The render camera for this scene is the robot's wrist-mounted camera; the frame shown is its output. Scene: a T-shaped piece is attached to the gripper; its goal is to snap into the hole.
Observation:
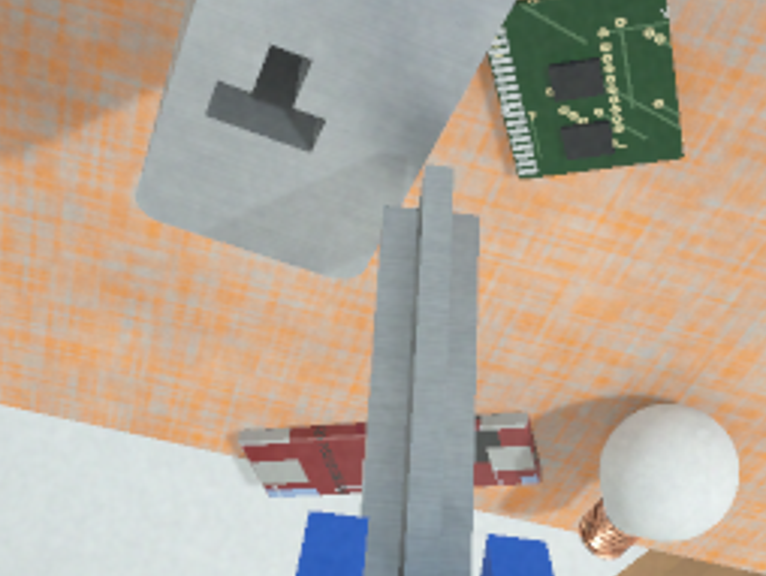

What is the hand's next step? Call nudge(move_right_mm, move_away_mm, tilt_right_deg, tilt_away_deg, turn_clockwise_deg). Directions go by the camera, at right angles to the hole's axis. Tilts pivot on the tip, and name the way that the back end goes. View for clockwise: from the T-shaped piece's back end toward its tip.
nudge(-20.8, -7.6, -2, -2, 16)
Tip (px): (433, 197)
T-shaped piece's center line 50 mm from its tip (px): (417, 553)
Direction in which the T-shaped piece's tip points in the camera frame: [0.04, -0.86, 0.51]

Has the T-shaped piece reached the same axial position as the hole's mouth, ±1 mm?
No
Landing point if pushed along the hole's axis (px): (436, 169)
